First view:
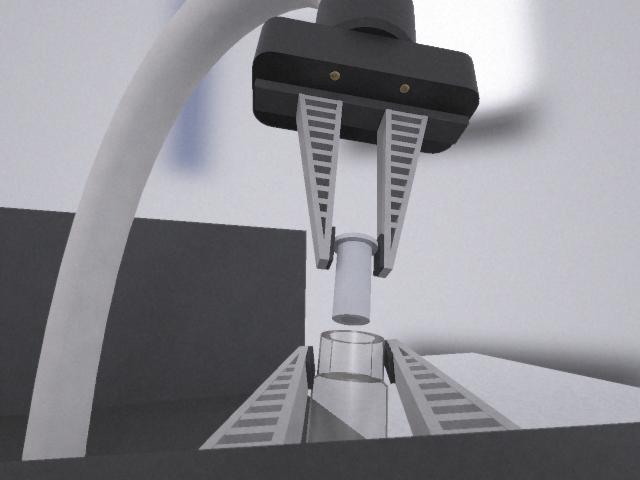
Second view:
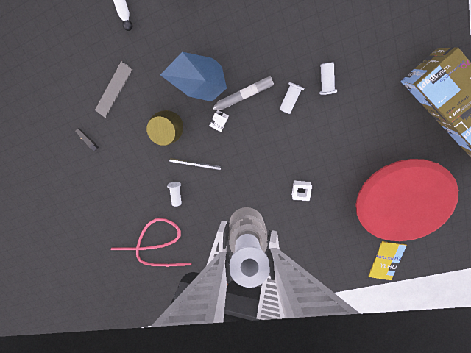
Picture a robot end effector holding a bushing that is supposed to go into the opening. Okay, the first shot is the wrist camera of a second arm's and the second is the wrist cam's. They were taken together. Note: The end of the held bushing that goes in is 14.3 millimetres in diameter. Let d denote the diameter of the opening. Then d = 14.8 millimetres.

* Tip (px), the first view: [350, 320]
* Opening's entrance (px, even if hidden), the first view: [352, 337]
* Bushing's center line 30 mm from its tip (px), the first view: [354, 249]
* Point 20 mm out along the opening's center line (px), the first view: [355, 285]
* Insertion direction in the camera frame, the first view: [-0.10, 0.89, -0.44]
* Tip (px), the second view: [247, 245]
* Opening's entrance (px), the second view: [248, 242]
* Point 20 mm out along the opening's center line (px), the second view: [249, 255]
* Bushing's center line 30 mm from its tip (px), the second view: [249, 265]
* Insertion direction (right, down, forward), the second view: [0.02, -0.11, 0.99]
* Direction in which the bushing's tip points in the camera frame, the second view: [0.02, -0.06, 1.00]
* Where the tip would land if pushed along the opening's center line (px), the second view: [247, 241]
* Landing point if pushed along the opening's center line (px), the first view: [349, 337]

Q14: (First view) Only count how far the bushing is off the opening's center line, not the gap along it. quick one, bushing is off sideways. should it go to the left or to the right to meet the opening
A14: to the right

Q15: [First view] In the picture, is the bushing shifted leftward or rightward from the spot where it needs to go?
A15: It's shifted leftward.

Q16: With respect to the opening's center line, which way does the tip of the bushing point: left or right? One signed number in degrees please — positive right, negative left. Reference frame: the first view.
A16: 0

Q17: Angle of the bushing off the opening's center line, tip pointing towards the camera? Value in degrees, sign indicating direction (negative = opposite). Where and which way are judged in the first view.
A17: 3

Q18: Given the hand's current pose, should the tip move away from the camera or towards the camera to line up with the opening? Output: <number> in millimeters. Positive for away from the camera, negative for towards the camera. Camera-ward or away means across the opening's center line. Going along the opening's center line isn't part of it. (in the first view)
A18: -0.5

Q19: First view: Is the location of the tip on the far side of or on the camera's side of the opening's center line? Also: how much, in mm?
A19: Far side, 0.5 mm
